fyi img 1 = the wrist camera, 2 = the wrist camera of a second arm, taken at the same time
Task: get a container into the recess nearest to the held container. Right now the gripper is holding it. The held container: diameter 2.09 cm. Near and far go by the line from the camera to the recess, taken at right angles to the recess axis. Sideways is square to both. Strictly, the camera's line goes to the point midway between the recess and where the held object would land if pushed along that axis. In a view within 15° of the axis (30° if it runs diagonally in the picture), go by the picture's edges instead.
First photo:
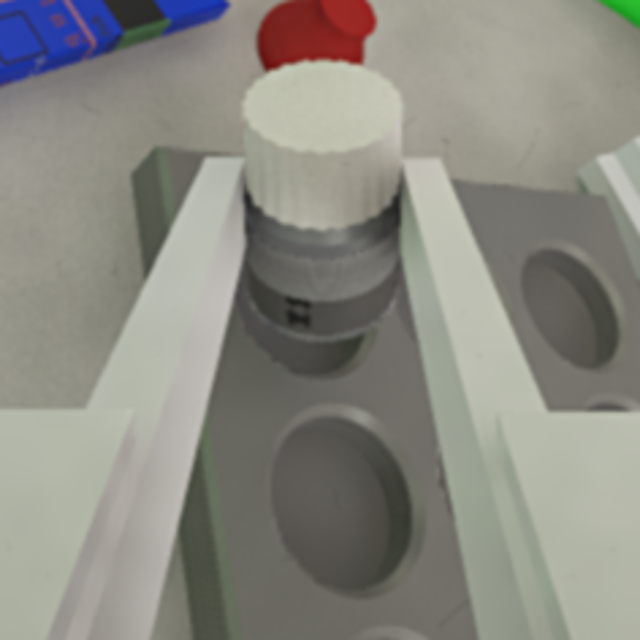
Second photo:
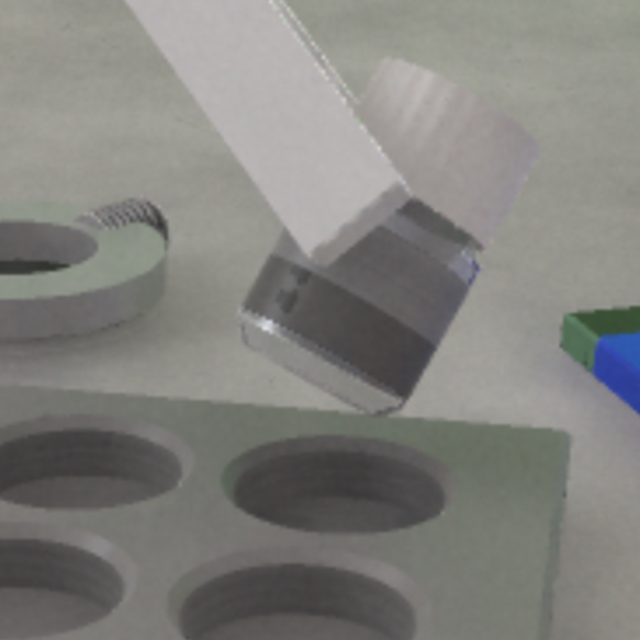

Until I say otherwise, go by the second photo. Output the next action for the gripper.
Tilt the container's tail end 27° left and 24° closer to the camera, pivoting on its leading end. Shift the container 4 mm right and 5 mm closer to the camera. Then guide it straight in.
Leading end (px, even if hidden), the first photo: (322, 295)
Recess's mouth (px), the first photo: (306, 296)
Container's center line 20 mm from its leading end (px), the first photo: (322, 186)
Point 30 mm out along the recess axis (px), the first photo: (423, 206)
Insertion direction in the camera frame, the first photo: [-0.54, 0.53, 0.66]
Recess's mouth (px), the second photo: (339, 482)
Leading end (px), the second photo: (309, 380)
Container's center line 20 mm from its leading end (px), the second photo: (399, 217)
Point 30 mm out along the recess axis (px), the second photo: (350, 215)
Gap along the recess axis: 10 mm
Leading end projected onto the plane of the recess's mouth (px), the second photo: (307, 462)
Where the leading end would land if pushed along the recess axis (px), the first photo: (287, 322)
